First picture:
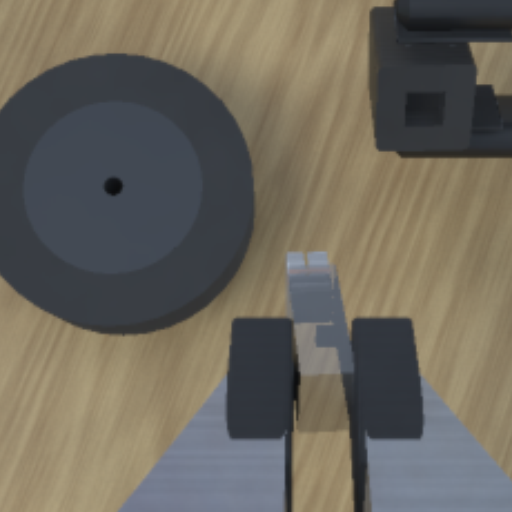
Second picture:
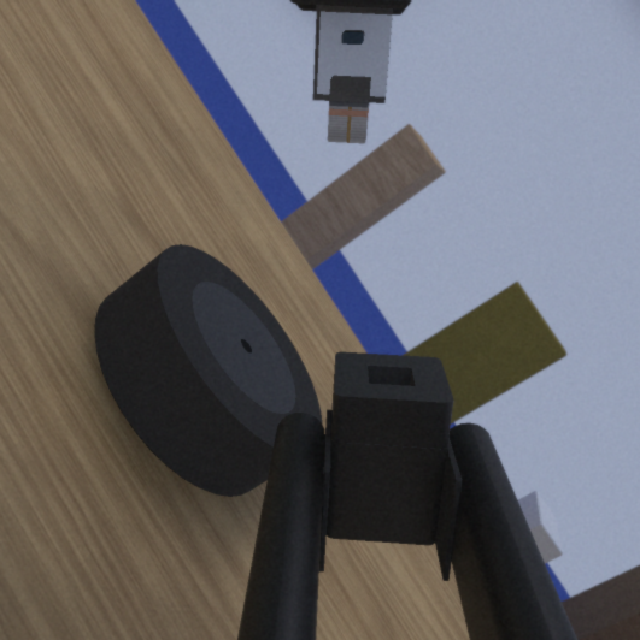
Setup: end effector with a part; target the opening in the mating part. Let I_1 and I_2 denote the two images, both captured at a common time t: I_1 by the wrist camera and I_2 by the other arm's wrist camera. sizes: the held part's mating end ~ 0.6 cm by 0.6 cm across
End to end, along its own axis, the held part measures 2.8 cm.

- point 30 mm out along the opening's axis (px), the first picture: (446, 211)

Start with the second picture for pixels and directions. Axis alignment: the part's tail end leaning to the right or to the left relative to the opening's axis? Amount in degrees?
0°
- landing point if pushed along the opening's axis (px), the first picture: (304, 153)
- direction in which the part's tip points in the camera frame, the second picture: [-0.03, 0.89, 0.45]
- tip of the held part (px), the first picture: (305, 267)
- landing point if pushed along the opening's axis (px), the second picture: (335, 325)
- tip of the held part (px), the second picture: (347, 139)

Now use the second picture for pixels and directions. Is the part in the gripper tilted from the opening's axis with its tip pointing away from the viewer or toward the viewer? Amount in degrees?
away, 5°

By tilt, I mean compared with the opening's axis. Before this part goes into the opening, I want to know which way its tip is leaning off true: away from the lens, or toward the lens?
Away from the lens
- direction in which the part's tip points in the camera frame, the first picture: [-0.09, -0.64, 0.76]
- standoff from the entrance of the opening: 31.9 mm
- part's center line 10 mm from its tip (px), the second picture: (351, 73)
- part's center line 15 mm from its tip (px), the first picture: (315, 334)
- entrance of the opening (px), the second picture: (390, 375)

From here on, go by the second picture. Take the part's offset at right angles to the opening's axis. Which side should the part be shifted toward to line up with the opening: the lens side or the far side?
the lens side
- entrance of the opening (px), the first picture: (424, 109)

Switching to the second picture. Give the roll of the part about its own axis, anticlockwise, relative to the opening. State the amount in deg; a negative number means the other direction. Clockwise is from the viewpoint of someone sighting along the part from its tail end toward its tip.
-3
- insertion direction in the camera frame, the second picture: [-0.03, 0.93, 0.37]
